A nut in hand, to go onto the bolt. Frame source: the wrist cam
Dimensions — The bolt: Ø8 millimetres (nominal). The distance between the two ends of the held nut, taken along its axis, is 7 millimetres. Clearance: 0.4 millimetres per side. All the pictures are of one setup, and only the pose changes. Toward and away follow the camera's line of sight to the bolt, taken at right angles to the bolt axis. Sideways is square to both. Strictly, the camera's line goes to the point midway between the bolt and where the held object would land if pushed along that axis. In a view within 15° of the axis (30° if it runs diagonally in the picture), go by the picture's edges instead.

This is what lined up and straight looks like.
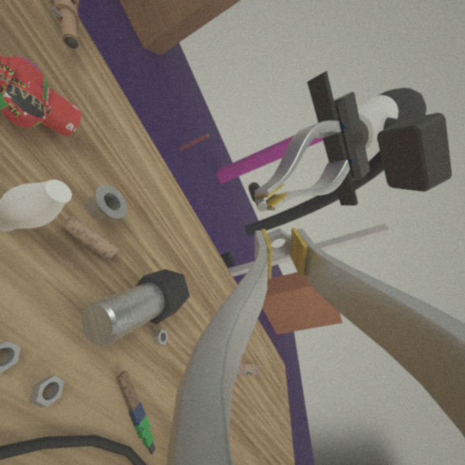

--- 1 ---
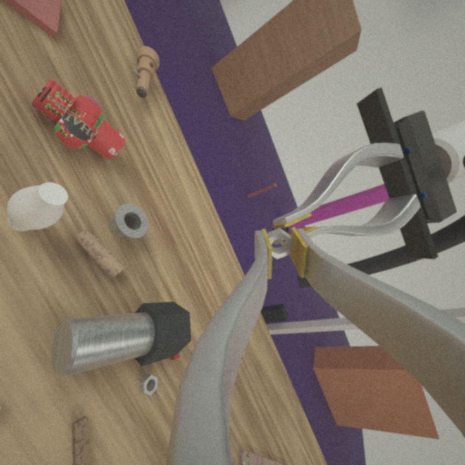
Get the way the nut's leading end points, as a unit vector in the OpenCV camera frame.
[-0.01, -0.42, 0.91]

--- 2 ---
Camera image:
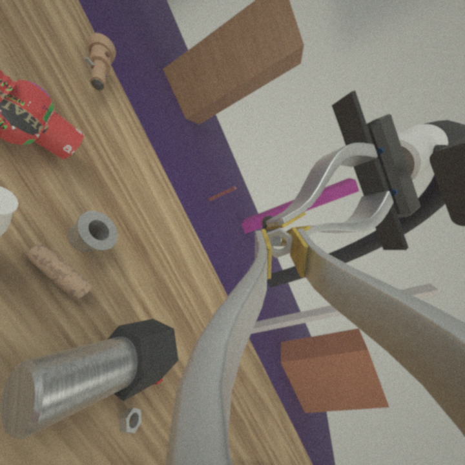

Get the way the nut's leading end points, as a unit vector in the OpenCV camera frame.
[0.23, -0.20, 0.95]

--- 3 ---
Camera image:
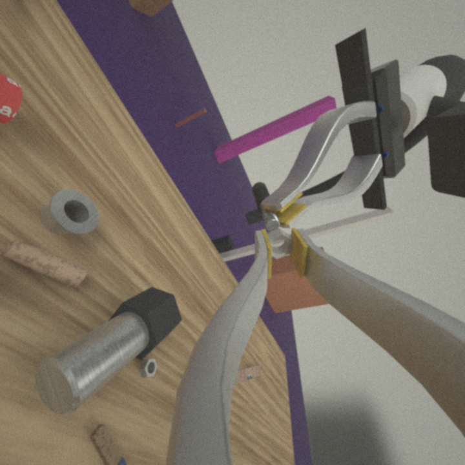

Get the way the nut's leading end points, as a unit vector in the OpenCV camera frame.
[-0.06, -0.48, 0.87]

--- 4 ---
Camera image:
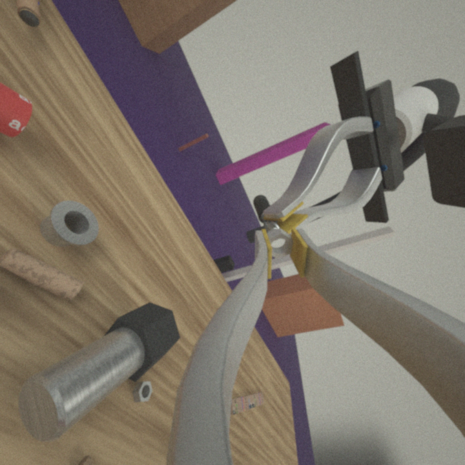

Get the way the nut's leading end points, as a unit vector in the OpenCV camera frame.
[-0.01, -0.42, 0.91]

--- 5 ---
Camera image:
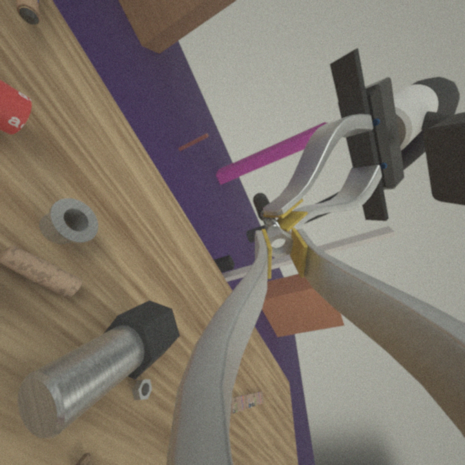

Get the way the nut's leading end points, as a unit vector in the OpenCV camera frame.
[-0.01, -0.42, 0.91]

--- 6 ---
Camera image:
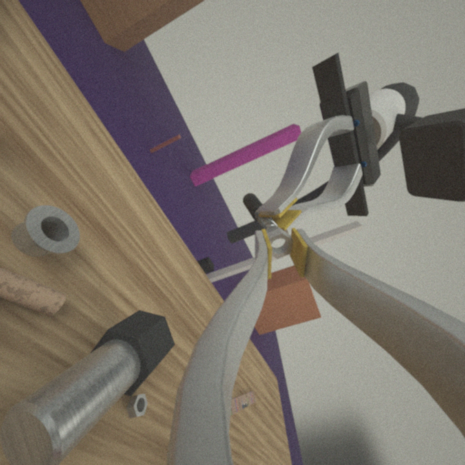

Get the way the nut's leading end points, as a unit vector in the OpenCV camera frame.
[-0.01, -0.42, 0.91]

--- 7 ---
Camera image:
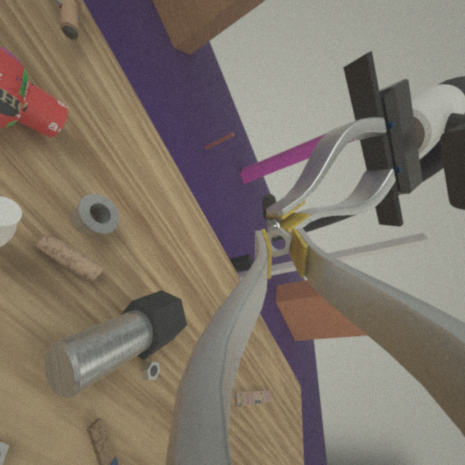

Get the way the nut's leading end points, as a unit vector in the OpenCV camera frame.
[0.38, -0.10, 0.92]
